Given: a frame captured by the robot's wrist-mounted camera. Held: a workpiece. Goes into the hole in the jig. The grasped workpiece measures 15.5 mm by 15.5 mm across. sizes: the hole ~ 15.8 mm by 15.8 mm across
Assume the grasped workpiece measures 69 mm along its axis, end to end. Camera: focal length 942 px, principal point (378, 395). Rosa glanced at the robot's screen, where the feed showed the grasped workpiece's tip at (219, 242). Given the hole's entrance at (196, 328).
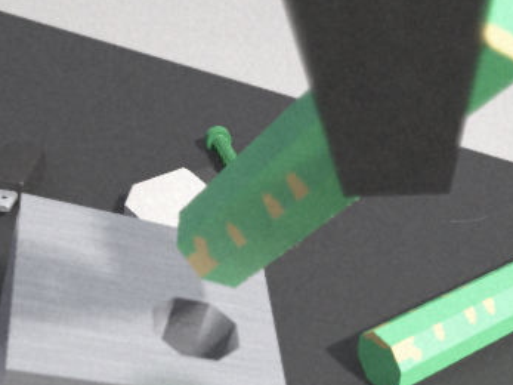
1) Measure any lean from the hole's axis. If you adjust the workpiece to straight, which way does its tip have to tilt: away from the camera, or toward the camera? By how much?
Toward the camera, 22 degrees
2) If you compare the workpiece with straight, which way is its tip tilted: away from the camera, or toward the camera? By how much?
Away from the camera, 22 degrees
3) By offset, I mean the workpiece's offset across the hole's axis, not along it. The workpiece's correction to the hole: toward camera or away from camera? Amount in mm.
Toward camera, 1.3 mm.
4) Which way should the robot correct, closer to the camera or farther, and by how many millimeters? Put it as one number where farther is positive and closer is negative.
-1.3 mm
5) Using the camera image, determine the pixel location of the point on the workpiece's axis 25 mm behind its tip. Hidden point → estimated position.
(299, 175)
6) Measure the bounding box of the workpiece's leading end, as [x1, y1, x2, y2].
[176, 198, 259, 287]
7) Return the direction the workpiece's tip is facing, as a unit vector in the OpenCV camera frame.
[-0.60, 0.27, 0.75]
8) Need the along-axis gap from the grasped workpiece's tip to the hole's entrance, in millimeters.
18.2
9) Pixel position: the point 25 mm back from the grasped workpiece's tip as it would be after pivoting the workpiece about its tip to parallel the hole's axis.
(267, 113)
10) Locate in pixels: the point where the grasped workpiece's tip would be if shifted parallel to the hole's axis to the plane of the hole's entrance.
(190, 321)
